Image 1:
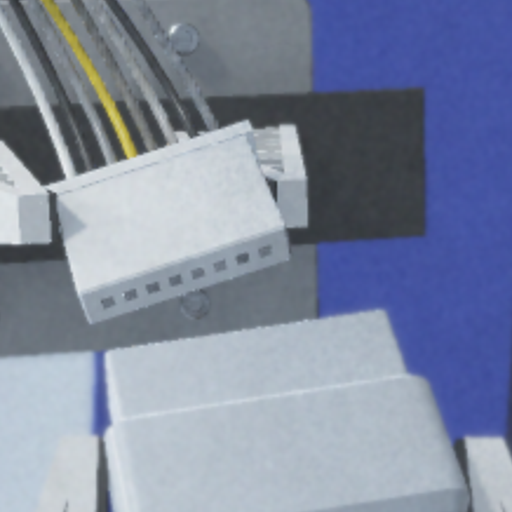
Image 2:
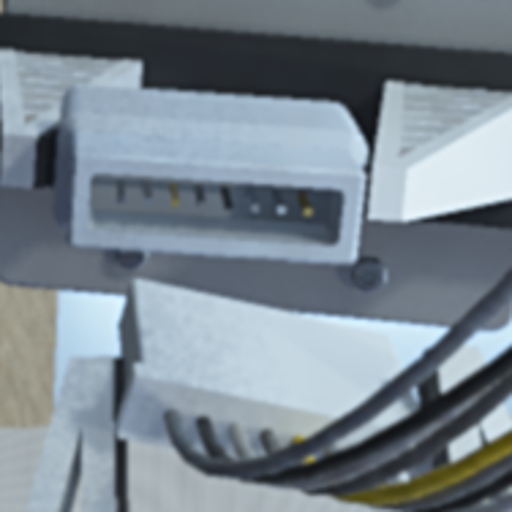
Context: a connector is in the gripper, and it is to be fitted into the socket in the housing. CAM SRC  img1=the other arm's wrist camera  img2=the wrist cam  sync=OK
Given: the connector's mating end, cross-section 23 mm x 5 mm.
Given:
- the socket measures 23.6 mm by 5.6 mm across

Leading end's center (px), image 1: (186, 276)
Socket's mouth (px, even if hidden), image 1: (245, 358)
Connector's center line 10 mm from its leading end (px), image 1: (166, 219)
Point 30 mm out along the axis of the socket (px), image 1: (188, 149)
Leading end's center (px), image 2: (254, 330)
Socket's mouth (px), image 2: (216, 210)
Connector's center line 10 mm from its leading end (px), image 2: (268, 385)
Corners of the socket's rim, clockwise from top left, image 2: (91, 172), (345, 189), (338, 246), (87, 230)
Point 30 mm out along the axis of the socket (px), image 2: (240, 317)
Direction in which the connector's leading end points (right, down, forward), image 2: [-0.08, -0.45, 0.89]
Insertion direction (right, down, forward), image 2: [-0.04, -0.36, 0.93]
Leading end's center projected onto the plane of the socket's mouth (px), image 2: (239, 269)
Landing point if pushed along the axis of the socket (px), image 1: (217, 399)
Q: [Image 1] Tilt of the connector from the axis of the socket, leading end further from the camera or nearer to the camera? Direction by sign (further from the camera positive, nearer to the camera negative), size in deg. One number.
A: -5
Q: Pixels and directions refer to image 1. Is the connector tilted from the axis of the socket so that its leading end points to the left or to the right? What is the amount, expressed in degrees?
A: 3° right
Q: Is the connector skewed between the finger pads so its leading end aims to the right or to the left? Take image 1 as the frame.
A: Right
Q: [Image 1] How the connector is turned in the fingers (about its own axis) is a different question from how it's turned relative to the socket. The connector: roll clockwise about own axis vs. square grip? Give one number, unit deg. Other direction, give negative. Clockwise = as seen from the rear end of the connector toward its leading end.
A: 16
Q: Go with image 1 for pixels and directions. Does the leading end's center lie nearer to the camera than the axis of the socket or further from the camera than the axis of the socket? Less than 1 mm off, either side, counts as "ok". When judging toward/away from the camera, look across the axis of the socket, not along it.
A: Further
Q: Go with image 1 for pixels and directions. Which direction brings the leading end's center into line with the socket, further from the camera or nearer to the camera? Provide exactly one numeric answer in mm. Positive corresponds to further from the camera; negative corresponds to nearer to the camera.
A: -5
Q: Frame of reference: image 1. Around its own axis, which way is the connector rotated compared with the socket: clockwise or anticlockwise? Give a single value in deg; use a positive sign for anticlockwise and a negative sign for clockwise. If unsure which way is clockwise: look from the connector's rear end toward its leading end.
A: -11
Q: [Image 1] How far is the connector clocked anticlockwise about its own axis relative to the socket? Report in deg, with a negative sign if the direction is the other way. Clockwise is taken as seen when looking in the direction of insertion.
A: -11
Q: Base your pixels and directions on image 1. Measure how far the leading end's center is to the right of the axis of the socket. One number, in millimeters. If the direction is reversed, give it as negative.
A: -4
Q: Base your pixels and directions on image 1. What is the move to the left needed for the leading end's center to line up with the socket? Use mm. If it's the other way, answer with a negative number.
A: -4
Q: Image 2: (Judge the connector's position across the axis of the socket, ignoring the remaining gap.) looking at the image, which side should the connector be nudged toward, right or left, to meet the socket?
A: left
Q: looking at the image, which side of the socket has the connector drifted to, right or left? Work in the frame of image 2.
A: right
